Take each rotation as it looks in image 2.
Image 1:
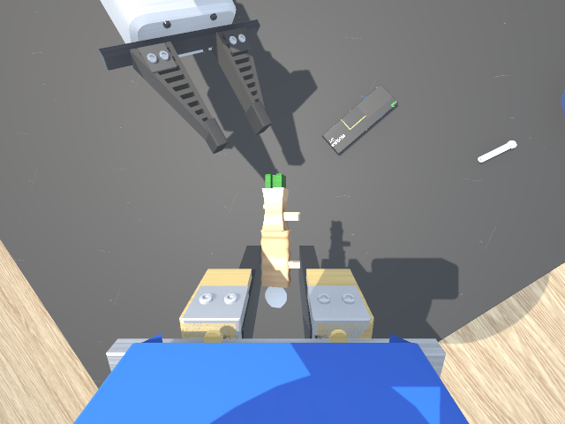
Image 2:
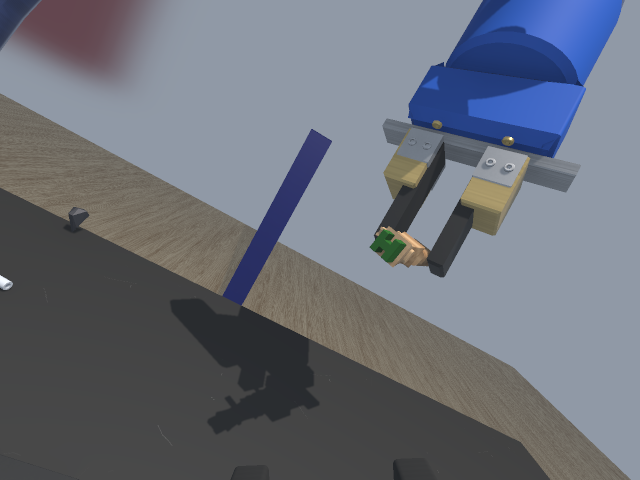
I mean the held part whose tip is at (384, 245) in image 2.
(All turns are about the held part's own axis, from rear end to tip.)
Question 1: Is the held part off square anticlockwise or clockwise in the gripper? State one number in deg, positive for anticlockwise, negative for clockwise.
-15

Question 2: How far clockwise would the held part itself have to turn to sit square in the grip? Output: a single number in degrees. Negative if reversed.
-15
